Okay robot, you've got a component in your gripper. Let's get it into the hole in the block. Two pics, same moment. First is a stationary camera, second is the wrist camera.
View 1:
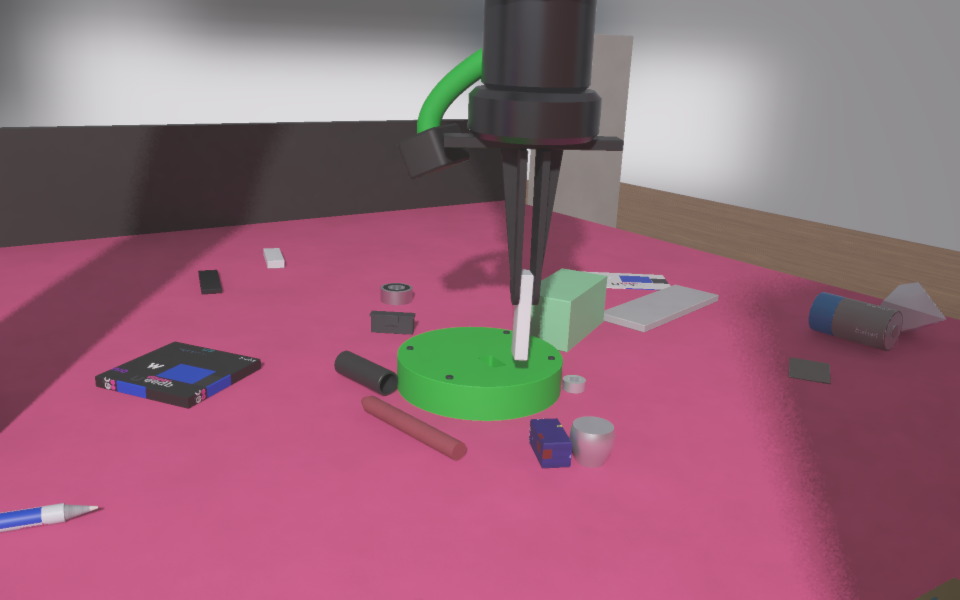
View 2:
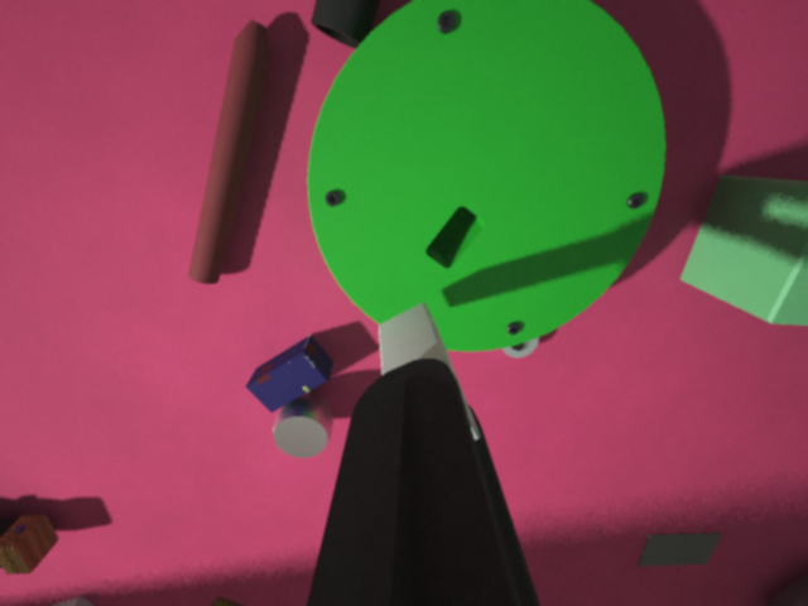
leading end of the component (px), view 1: (519, 356)
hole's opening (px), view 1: (492, 361)
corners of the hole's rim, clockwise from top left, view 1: (477, 357), (491, 355), (507, 365), (492, 367)
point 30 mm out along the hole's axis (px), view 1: (494, 317)
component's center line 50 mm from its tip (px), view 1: (525, 276)
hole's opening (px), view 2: (454, 238)
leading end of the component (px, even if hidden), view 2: (406, 322)
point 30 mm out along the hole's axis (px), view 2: (473, 266)
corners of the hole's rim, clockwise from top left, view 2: (461, 203), (486, 223), (448, 270), (423, 252)
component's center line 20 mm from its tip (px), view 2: (414, 355)
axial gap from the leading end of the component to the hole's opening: 13.4 mm
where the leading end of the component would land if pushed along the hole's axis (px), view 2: (404, 305)
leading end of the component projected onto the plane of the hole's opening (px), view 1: (517, 376)

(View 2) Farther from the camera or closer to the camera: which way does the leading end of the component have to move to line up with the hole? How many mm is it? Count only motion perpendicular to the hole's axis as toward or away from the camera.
closer, 17.7 mm

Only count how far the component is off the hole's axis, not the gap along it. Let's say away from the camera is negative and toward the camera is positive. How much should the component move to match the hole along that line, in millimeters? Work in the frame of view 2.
+17.7 mm

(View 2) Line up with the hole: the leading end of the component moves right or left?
right

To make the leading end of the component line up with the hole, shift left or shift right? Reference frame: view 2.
right

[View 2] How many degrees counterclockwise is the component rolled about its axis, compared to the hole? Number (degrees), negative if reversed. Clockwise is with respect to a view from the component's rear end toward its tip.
-25.9

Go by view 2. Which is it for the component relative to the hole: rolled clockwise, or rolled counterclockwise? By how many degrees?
clockwise, 25.9°

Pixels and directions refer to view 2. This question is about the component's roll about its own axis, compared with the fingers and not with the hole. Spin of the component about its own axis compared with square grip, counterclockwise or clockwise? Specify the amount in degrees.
counterclockwise, 0.1°

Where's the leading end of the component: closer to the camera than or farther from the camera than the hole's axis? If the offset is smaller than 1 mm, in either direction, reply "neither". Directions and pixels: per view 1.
closer

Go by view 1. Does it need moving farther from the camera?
Yes.
